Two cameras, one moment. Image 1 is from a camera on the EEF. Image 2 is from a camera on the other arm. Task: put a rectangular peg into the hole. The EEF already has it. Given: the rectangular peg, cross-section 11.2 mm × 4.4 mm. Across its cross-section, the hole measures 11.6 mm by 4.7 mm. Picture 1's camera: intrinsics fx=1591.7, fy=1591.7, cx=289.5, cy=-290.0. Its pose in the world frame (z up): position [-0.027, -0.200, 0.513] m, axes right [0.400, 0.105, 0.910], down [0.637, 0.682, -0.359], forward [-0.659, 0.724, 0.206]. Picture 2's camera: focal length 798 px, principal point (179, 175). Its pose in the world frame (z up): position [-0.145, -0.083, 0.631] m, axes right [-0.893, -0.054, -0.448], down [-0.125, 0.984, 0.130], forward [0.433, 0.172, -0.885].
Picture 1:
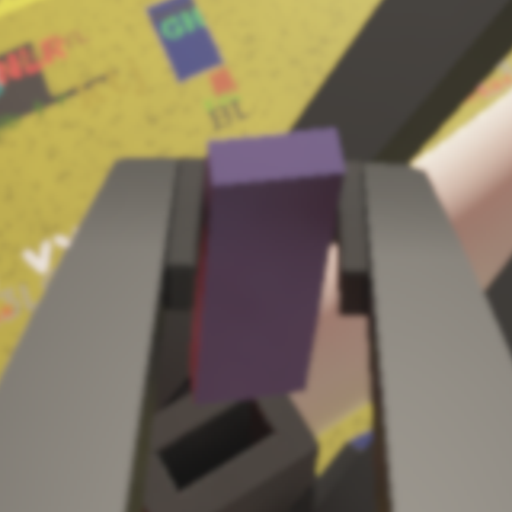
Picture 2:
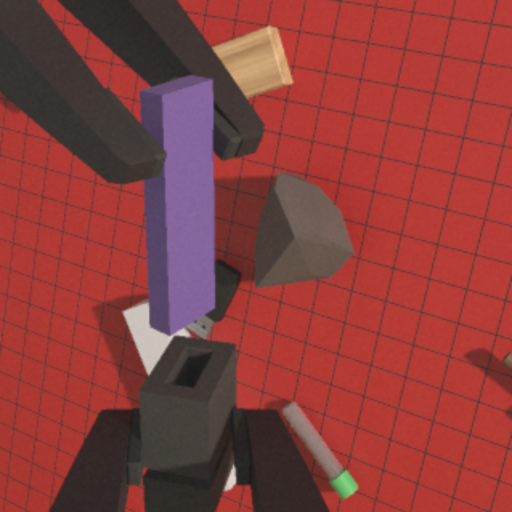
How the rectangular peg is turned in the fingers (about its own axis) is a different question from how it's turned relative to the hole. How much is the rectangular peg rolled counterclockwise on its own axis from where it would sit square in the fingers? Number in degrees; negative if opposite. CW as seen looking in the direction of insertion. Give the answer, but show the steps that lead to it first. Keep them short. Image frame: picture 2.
Across its tip, its midline runs from (173, 313) to (193, 321)
Square in the fingers, that would run from (174, 312) to (191, 322)
So it's rolled about 10° counterclockwise
Answer: 10
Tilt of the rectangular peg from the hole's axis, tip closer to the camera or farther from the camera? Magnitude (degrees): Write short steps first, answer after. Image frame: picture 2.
Tip at (183, 317)
30 mm back along its center line: (178, 144)
If it were straight, that would be at (178, 141)
The difference has a component of 2.3 px closer to the camera
At about 1.86 px/mm, that's 2.3 / 1.86 = 1.2 mm
Its rear end leans asin(1.2 / 30) = 2° that way, so its tip points farther from the camera
Answer: 2 deg farther
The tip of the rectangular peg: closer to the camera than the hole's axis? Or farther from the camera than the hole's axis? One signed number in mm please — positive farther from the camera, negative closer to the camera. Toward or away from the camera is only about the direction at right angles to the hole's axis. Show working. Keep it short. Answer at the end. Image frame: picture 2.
Picture 2: tip at (183, 317), hole at (190, 366)
Picture 1: tip at (247, 377), hole at (215, 443)
Let g be the gap along the axis, d the offset away from picture 2's camera, and s the offset to the right in picture 2
s ≈ -1.0 mm
In picture 2 it looks 7.8 mm out along the axis: 0.85 g + 0.53 d = 7.8
In picture 1 it looks 6.1 mm out along the axis: 0.38 g - 0.72 d + 0.58 s = 6.1
Solving: g = 11.3 mm, d = -3.3 mm
Answer: -3.3
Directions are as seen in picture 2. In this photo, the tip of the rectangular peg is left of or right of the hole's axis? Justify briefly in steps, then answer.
Tip at (183, 317), hole at (190, 366)
Gap along the axis ≈ 11.3 mm
Pushed straight in, it lands at (184, 377)
Its miss has a component of 6.1 px left
Scale that way ≈ 5.88 px/mm
Offset = 6.1 / 5.88 = 1.0 mm
Answer: Left
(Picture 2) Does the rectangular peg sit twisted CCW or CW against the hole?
It sits twisted 23° CW.
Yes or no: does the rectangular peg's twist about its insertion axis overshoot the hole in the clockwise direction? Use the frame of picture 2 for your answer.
Yes
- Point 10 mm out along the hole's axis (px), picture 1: (217, 401)
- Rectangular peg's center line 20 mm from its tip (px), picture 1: (260, 274)
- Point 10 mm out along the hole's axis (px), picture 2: (189, 314)
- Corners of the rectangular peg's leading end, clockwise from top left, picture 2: (149, 327), (194, 299), (214, 308), (170, 336)
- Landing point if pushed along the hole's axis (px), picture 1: (243, 425)
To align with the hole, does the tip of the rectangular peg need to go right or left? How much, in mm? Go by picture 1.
2.8 mm left
